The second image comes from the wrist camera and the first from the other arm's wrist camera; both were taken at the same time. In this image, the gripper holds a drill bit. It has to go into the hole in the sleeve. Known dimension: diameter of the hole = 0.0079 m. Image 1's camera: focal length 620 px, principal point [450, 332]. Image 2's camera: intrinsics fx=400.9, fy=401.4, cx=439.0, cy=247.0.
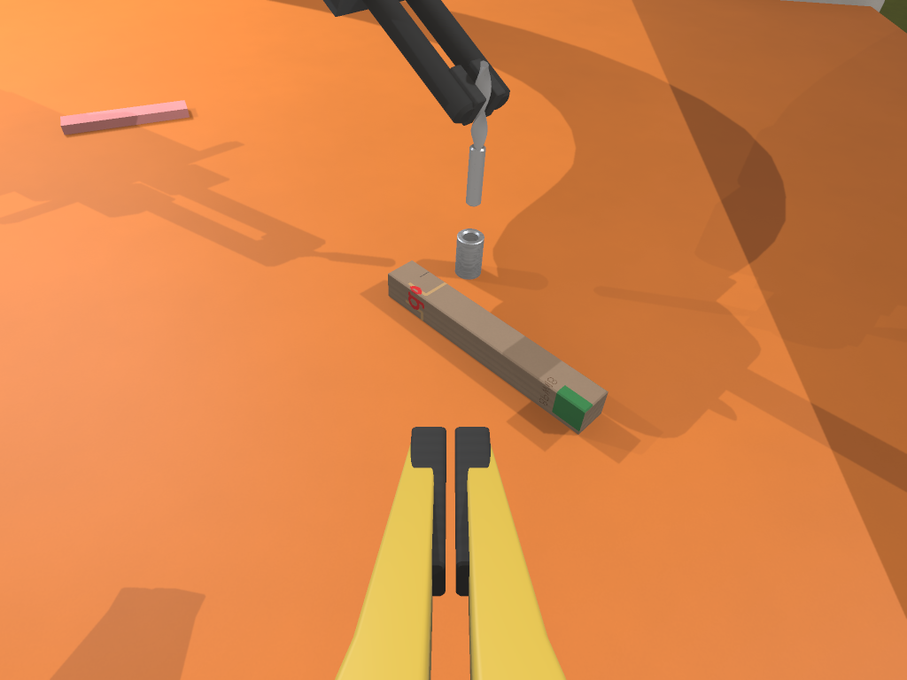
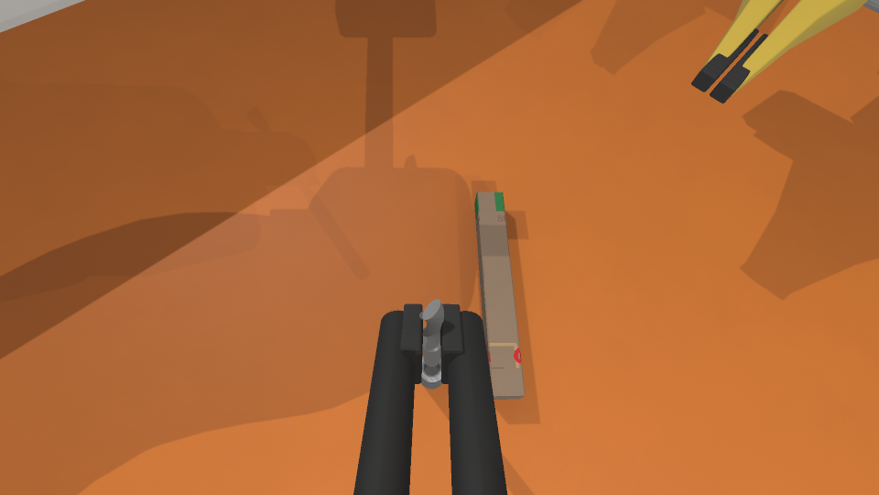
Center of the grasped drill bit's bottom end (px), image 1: [473, 203]
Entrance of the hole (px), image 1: [470, 235]
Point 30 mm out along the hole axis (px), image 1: [474, 183]
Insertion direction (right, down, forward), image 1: [-0.04, 0.72, 0.69]
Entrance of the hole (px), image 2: [431, 366]
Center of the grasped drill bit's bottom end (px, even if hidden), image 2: [432, 358]
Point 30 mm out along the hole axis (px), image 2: [432, 352]
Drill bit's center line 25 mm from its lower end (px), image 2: [431, 344]
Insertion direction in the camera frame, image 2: [-0.02, 0.46, 0.89]
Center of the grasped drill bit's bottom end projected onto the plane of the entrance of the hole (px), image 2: [431, 366]
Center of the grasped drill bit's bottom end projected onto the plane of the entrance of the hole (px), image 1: [470, 235]
